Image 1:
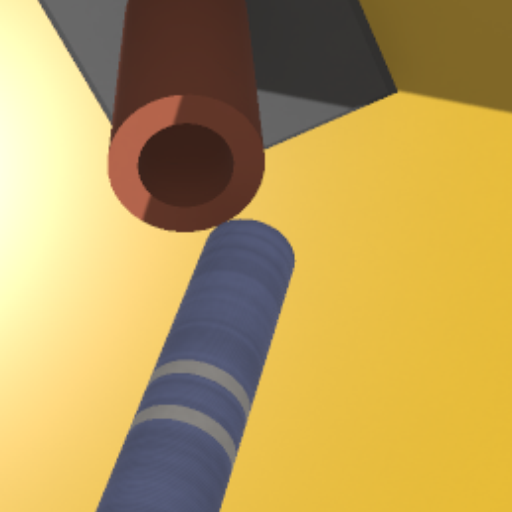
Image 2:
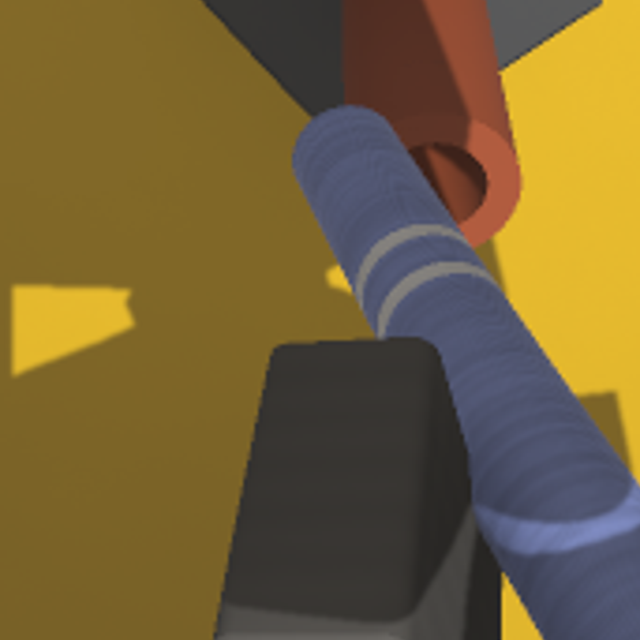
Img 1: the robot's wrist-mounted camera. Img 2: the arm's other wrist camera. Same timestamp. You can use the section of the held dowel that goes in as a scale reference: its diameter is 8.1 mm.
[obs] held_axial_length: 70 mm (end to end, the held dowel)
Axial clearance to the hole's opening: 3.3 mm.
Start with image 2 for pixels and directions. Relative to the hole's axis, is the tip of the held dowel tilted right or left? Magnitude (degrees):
left, 14.1 degrees

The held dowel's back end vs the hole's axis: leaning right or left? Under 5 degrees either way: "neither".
right

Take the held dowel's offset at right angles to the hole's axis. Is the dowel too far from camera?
No

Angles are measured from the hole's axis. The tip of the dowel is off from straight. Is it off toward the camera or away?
away
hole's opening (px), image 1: (185, 166)
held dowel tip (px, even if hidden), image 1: (250, 252)
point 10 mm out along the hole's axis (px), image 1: (185, 227)
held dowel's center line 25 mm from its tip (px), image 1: (176, 460)
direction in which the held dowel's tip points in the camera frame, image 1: [0.35, -0.63, 0.69]
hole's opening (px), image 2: (434, 187)
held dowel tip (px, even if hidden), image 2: (343, 153)
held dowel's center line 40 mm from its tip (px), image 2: (544, 486)
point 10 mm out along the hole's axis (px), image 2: (444, 267)
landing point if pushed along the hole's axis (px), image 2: (343, 128)
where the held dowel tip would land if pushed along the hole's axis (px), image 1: (248, 232)

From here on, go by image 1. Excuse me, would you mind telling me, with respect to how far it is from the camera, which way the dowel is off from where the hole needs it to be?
Too far from the camera

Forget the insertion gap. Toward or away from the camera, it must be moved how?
Toward the camera
